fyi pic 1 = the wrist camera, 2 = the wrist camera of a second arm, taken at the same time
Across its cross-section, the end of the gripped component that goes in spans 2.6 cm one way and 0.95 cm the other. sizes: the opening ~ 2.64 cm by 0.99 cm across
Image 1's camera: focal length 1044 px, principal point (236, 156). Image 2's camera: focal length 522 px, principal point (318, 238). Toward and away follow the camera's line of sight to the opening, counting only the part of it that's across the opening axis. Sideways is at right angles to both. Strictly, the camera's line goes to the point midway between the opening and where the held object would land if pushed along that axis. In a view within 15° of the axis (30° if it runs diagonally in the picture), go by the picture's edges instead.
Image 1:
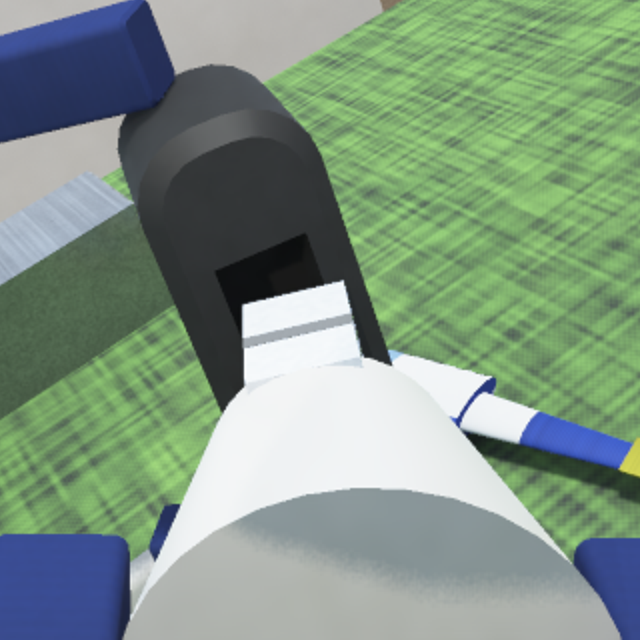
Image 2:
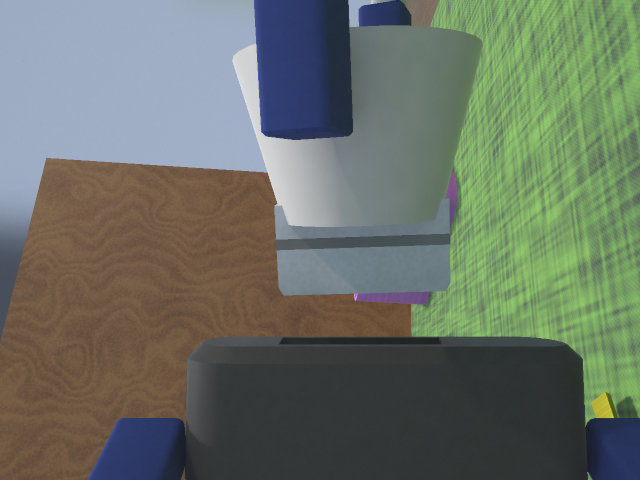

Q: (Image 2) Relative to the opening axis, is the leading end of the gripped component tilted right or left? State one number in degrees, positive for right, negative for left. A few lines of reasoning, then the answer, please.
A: Leading end at (363, 287)
30 mm back along its center line: (356, 96)
If it were straight, that would be at (361, 105)
The difference has a component of 4.9 px left
At about 6.27 px/mm, that's 4.9 / 6.27 = 0.8 mm
Its rear end leans asin(0.8 / 30) = 2° that way, so its leading end points right
Final answer: 2
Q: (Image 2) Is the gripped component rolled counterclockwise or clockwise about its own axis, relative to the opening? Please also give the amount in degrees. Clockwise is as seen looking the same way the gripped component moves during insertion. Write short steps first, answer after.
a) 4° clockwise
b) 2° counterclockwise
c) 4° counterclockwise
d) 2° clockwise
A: Across its leading end, its midline runs from (287, 289) to (441, 284)
Matched to the opening, that would run from (286, 290) to (439, 283)
So it's rolled about 4° clockwise
Final answer: a
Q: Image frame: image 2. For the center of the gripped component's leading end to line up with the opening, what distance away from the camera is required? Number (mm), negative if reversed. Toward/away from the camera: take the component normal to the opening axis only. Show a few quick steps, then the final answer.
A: Image 2: leading end at (363, 287), opening at (363, 340)
Image 1: leading end at (324, 401), opening at (300, 356)
Let g be the gap along the axis, d the offset away from image 2's camera, and s the offset to the right in image 2
s ≈ 0.0 mm
In image 2 it looks 8.5 mm out along the axis: 0.99 g + 0.11 d = 8.5
In image 1 it looks -0.1 mm across the axis (right is positive): 0.98 d - 0.2 s = -0.1
Solving: g = 8.6 mm, d = -0.1 mm
Final answer: 0.1
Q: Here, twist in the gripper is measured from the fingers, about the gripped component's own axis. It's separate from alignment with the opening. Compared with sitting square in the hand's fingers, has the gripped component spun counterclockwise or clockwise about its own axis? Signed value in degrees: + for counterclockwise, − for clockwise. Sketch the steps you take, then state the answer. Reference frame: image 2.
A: Across its leading end, its midline runs from (287, 289) to (441, 284)
Square in the fingers, that would run from (292, 284) to (441, 289)
So it's rolled about 16° counterclockwise
Final answer: 16
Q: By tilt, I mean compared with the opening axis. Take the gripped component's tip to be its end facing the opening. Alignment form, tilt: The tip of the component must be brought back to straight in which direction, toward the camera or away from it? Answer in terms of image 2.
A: The tip must be brought back 12° toward the camera.
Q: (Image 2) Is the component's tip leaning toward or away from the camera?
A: It's leaning away from the camera.
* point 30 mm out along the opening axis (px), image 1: (405, 551)
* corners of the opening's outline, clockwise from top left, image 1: (214, 271), (306, 232), (378, 434), (295, 471)
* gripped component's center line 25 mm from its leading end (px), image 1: (353, 597)
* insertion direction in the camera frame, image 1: [-0.22, -0.33, 0.92]
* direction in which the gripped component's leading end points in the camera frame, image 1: [-0.01, -0.36, 0.93]
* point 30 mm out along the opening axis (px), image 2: (362, 156)
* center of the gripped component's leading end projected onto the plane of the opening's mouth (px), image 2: (363, 340)
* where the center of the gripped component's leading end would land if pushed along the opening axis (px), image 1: (300, 357)
